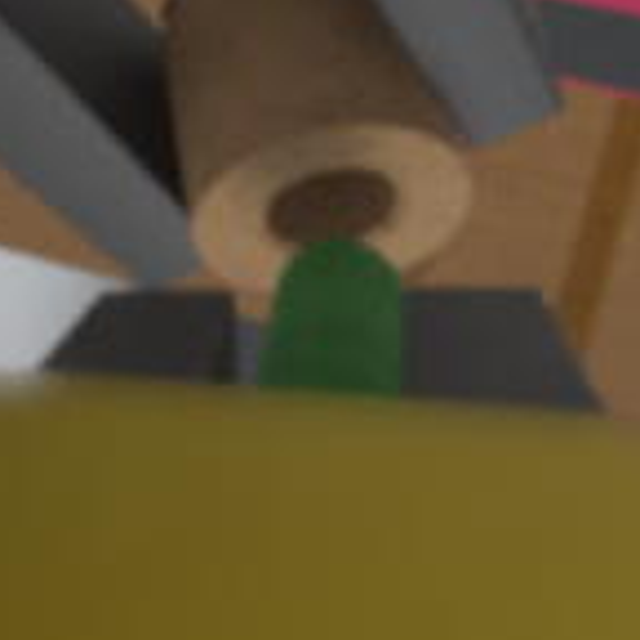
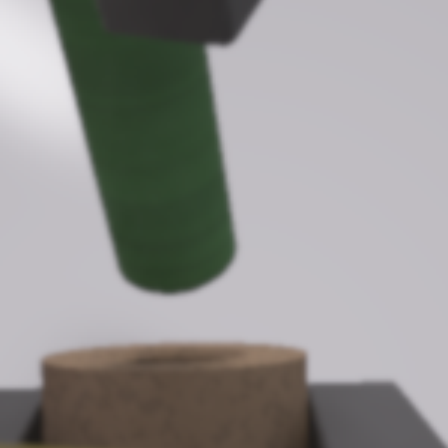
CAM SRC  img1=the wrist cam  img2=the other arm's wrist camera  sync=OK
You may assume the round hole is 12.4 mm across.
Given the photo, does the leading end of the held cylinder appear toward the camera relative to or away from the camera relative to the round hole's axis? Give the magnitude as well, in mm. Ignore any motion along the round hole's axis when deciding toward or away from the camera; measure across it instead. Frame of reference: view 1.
toward, 0.9 mm
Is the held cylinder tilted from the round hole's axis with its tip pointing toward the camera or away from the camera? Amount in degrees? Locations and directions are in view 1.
away, 40°
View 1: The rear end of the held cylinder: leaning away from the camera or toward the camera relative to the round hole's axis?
toward
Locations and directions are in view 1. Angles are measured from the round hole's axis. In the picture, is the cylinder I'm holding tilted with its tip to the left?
No
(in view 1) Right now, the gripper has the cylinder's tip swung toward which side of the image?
Right
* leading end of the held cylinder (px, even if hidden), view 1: [339, 296]
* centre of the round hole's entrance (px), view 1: [333, 215]
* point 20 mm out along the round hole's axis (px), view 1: [375, 408]
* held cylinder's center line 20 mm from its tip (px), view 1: [330, 386]
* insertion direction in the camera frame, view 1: [-0.18, -0.87, 0.47]
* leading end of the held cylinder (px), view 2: [178, 260]
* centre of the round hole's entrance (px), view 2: [174, 354]
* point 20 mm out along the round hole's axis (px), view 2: [169, 140]
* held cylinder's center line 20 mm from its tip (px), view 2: [139, 71]
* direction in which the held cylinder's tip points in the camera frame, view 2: [0.14, 0.64, 0.75]
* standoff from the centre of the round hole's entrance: 9.0 mm
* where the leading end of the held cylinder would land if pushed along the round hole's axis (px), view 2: [180, 355]
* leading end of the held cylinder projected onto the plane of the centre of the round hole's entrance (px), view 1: [321, 212]
